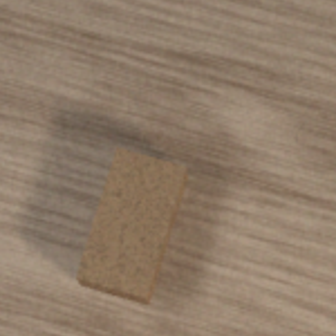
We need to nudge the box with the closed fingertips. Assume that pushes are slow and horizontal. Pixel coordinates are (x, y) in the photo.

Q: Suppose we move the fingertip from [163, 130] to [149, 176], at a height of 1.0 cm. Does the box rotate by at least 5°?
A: No.
